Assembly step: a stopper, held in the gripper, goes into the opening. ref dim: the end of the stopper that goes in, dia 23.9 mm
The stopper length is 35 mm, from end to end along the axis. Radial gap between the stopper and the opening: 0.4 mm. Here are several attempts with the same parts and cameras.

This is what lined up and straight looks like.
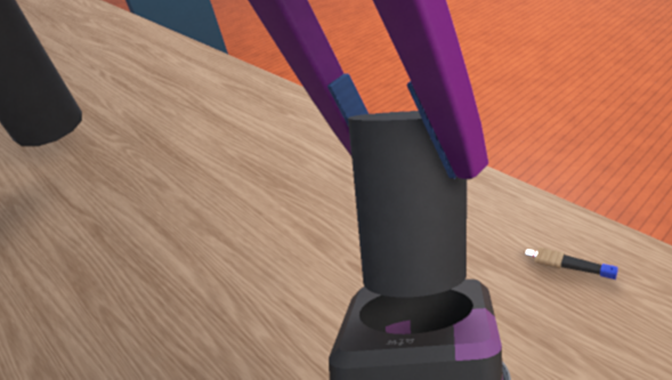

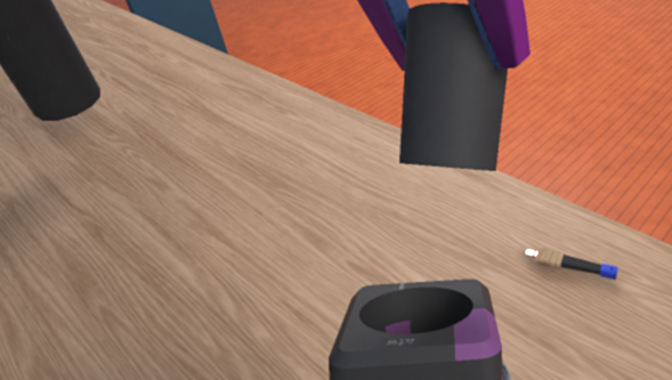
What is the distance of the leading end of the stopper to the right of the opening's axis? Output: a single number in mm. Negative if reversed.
+8.3

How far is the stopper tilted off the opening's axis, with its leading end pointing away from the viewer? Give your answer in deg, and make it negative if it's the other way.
-9
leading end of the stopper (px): (447, 167)
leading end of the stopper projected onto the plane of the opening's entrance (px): (452, 291)

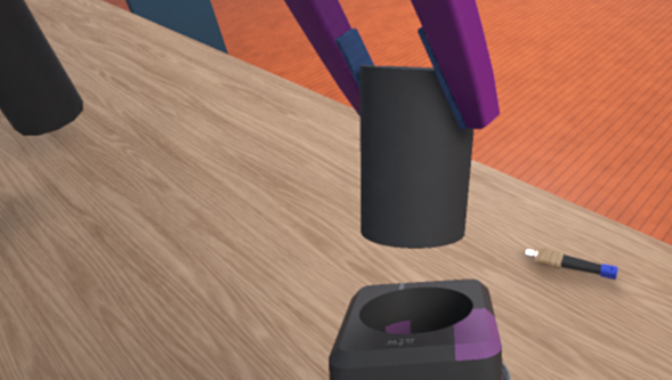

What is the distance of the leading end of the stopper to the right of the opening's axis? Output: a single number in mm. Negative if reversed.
0.0

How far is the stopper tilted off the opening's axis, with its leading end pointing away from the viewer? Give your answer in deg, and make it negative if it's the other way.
+2
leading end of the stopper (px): (413, 231)
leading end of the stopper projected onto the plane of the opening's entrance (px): (416, 308)

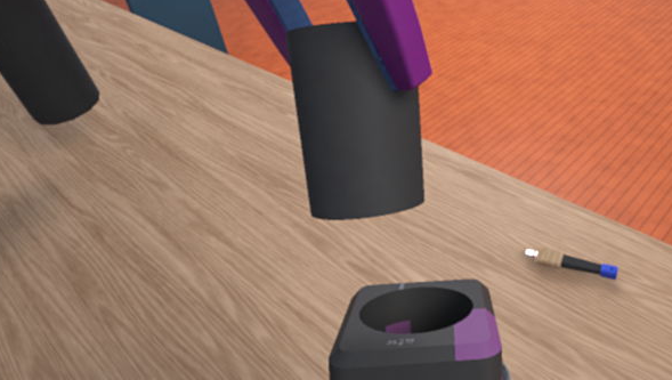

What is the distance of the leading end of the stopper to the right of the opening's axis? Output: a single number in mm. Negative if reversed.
-8.9

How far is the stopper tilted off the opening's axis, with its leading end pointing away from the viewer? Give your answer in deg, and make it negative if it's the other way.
-2
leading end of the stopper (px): (368, 206)
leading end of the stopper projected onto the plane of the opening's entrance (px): (374, 328)

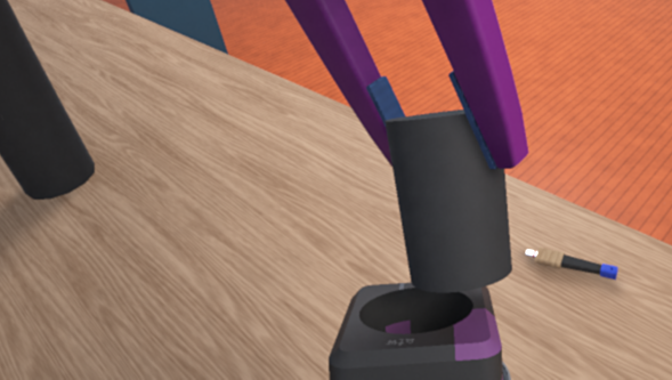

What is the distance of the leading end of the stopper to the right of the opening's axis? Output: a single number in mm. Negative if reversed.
+10.1

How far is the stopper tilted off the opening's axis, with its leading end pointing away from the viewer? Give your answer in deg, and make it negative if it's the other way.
-2
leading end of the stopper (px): (461, 273)
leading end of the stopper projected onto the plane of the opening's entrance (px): (462, 303)
